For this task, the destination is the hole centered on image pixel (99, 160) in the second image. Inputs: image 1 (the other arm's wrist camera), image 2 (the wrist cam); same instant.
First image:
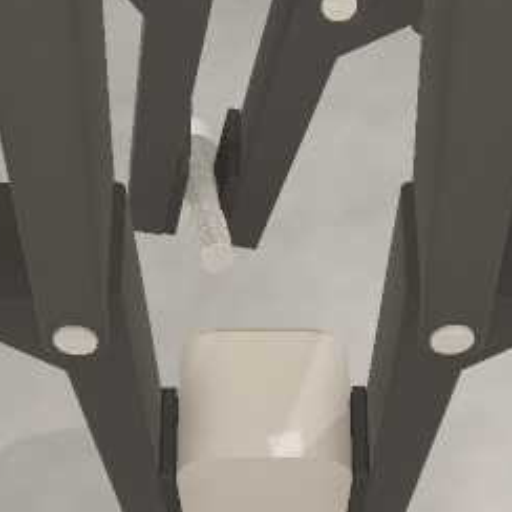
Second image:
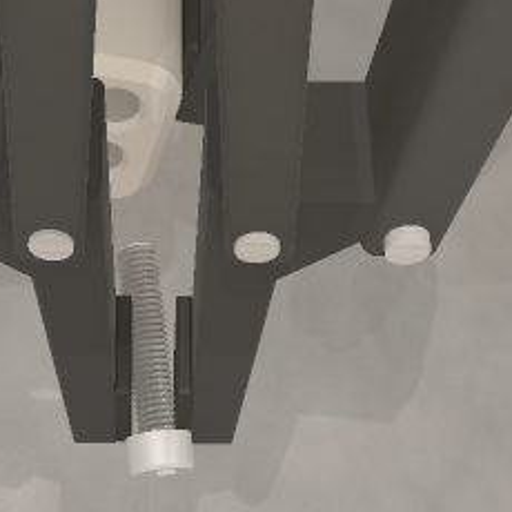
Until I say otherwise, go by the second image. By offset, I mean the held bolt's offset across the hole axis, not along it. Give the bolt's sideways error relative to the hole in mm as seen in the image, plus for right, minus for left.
+6 mm
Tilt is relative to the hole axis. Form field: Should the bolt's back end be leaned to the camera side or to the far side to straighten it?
The back end should be leaned 15° to the camera side.
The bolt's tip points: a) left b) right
a
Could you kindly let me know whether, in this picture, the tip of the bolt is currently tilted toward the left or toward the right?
The tip is tilted toward the left.
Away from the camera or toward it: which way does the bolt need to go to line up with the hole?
away
